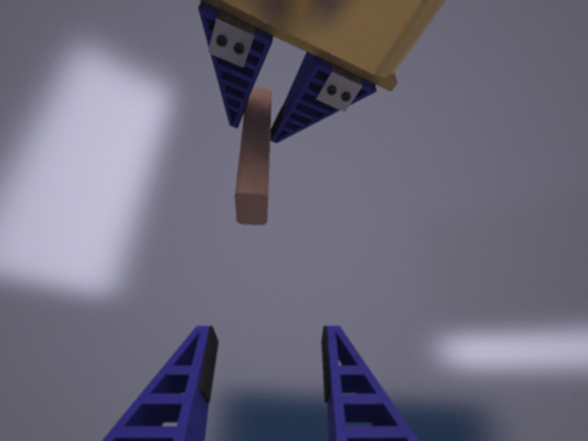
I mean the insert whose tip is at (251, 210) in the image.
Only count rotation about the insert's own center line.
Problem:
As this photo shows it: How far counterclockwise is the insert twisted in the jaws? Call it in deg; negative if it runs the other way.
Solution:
+19
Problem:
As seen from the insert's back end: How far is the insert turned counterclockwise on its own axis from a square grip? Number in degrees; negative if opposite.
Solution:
-19
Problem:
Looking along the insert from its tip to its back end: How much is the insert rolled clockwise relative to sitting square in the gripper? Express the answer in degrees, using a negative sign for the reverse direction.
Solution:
-19
